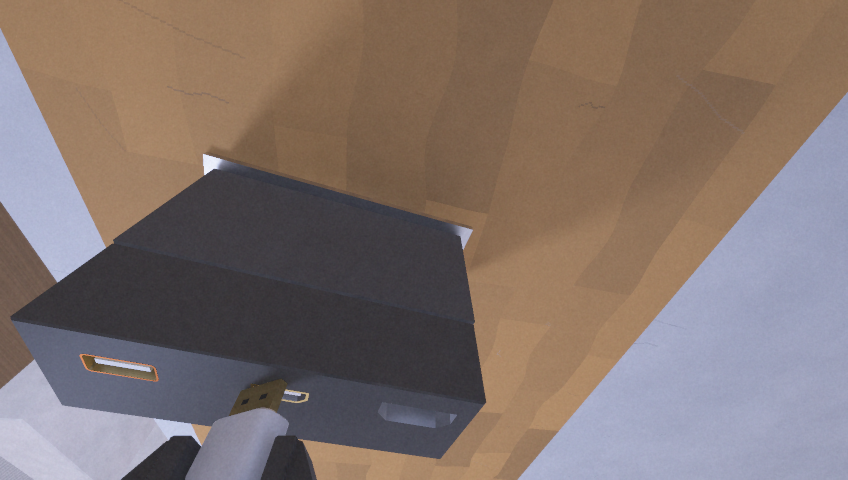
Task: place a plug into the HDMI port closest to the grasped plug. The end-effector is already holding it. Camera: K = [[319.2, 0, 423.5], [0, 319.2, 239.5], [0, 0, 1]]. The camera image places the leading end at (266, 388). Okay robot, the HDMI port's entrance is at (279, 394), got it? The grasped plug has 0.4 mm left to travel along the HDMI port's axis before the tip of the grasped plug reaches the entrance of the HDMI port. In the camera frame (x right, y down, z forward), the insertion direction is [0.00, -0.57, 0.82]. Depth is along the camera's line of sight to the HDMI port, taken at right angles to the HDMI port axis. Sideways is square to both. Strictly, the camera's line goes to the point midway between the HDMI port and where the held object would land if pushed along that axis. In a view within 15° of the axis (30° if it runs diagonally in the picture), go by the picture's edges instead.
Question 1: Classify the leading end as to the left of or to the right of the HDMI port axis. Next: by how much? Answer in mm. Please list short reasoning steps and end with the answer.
Leading end at (266, 388), HDMI port at (279, 394)
Gap along the axis ≈ 0.4 mm
Pushed straight in, it lands at (267, 386)
Its miss has a component of 14.6 px to the left
Scale that way ≈ 3.72 px/mm
Offset = 14.6 / 3.72 = 3.9 mm
So: Left, 3.9 mm
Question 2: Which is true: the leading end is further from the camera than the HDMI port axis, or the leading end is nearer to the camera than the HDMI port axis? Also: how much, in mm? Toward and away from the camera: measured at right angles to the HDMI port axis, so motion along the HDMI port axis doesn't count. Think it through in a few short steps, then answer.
Leading end at (266, 388), HDMI port at (279, 394)
Gap along the axis ≈ 0.4 mm
Pushed straight in, it lands at (267, 386)
Its miss has a component of 4.6 px nearer to the camera
Scale that way ≈ 1.92 px/mm
Offset = 4.6 / 1.92 = 2.4 mm
So: Nearer, 2.4 mm
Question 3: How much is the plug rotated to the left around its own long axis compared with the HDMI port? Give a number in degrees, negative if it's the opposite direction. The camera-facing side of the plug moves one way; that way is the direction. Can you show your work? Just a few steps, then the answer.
Across its leading end, its midline runs from (261, 383) to (272, 392)
Matched to the HDMI port, that would run from (266, 383) to (266, 392)
So it's rolled about 43° to the left
So: +43
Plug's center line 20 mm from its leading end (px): (230, 472)
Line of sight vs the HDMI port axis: 63°
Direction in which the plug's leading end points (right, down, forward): [0.00, -0.57, 0.82]
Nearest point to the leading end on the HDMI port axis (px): (279, 395)
